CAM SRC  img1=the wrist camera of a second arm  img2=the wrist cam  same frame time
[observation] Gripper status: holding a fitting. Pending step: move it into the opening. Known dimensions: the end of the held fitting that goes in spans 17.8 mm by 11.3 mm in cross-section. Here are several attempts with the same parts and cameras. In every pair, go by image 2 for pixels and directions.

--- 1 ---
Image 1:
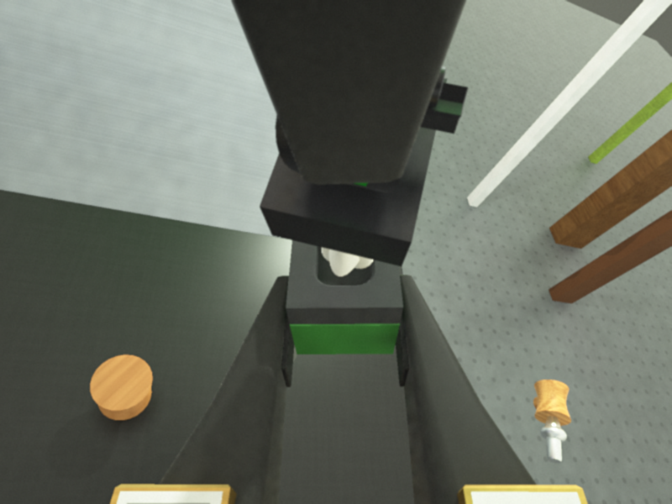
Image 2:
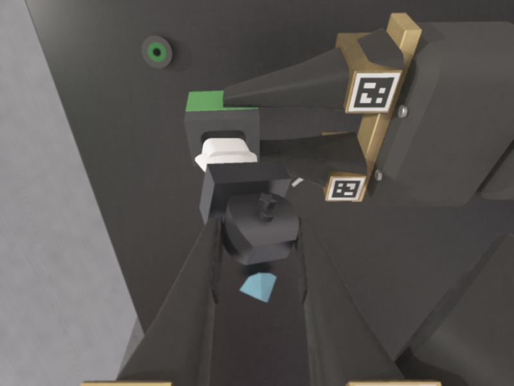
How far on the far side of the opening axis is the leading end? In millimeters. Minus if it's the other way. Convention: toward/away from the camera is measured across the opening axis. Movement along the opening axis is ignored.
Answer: -2.3

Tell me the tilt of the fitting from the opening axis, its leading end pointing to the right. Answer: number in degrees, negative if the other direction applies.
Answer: -17.1

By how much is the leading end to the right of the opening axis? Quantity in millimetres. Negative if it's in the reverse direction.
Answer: -0.5

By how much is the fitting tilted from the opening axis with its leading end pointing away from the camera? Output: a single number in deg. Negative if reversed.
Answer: +1.9
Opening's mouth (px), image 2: (224, 143)
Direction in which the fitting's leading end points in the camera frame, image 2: [-0.35, -0.68, 0.64]

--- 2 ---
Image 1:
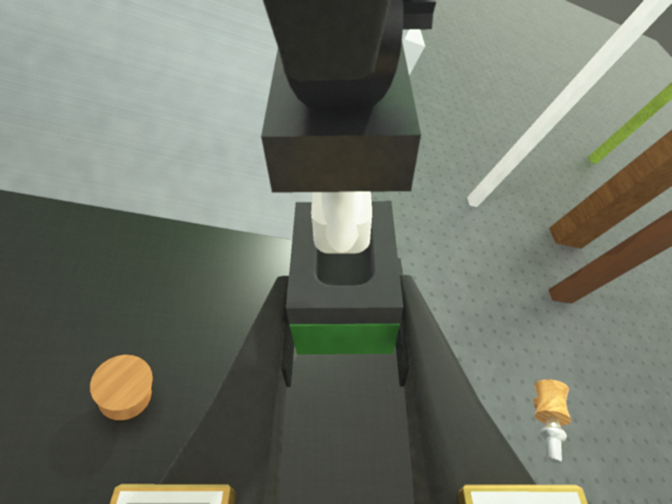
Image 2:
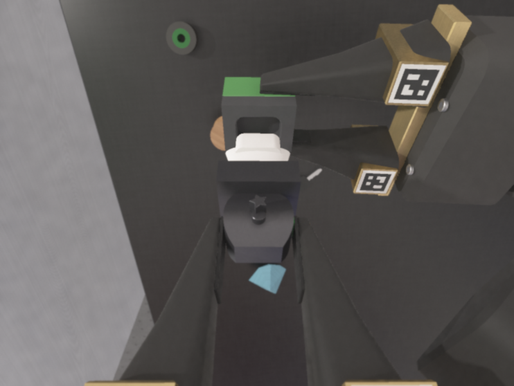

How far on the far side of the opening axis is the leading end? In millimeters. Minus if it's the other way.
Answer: +0.4

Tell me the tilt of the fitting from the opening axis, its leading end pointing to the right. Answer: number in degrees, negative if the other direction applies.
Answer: 0.0

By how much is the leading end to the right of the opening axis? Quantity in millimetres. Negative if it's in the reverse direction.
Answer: -0.3

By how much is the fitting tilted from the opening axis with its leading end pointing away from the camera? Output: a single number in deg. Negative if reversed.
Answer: +0.3
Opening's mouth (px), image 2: (258, 130)
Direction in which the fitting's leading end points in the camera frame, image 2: [0.00, -0.74, 0.67]

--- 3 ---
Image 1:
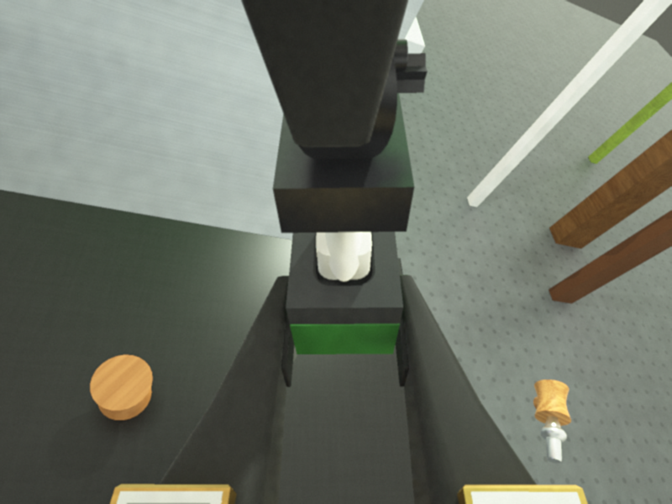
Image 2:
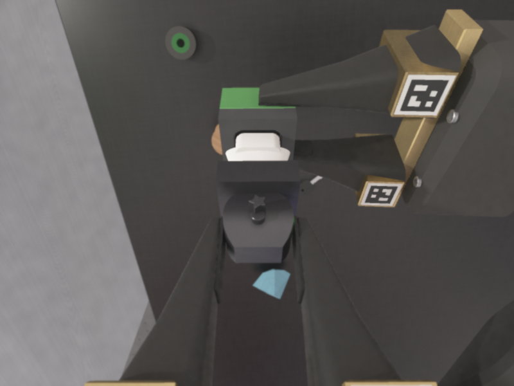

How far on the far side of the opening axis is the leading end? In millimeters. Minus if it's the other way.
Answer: 0.0

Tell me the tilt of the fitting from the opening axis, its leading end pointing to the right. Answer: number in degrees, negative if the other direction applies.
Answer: 0.0

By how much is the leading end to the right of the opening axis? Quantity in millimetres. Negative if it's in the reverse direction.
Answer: 0.0

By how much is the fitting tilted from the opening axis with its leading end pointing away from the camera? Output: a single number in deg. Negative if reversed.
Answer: 0.0
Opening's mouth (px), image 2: (257, 143)
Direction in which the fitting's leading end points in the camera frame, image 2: [0.00, -0.74, 0.67]
